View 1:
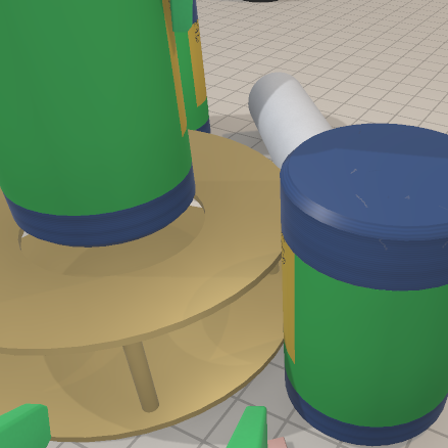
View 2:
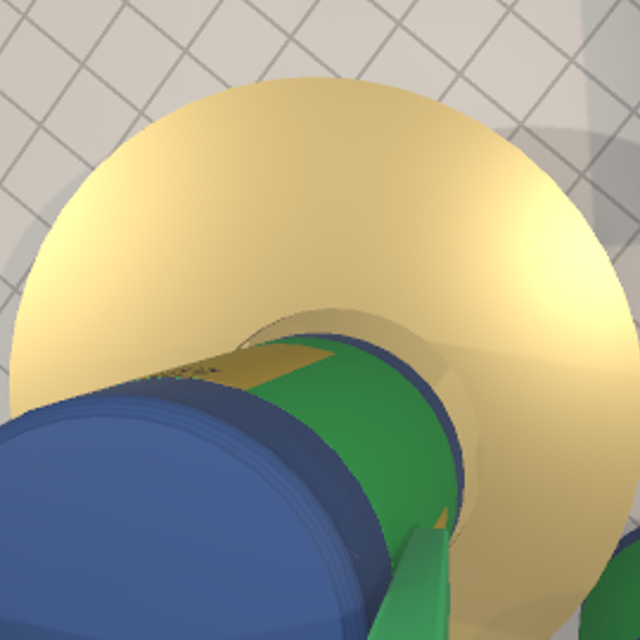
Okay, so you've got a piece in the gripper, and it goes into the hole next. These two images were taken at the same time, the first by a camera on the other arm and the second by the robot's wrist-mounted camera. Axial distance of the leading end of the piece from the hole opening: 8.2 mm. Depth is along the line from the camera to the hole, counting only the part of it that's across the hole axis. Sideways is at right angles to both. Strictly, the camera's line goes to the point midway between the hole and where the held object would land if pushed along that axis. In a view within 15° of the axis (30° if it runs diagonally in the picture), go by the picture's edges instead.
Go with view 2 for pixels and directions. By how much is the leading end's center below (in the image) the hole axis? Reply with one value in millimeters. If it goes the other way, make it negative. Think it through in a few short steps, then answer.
Leading end at (325, 472), hole at (337, 454)
Gap along the axis ≈ 8.2 mm
Pushed straight in, it lands at (338, 462)
Its miss has a component of 8.5 px toward the bottom of the picture
Scale that way ≈ 5.17 px/mm
Offset = 8.5 / 5.17 = 1.6 mm
Final answer: 1.6
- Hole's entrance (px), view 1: (115, 220)
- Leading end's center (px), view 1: (108, 200)
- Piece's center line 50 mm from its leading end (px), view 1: (59, 14)
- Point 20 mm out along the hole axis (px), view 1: (99, 161)
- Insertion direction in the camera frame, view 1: [-0.02, 0.74, 0.67]
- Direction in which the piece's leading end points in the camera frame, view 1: [-0.03, 0.74, 0.67]
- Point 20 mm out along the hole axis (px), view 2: (304, 479)
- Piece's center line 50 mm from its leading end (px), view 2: (214, 565)
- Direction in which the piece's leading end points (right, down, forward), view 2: [0.10, -0.11, 0.99]
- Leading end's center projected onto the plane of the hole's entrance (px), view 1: (115, 223)

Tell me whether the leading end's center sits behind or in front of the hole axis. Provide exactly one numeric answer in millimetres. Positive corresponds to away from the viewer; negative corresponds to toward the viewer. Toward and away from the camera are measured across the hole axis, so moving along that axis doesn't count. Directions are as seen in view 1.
-1.6
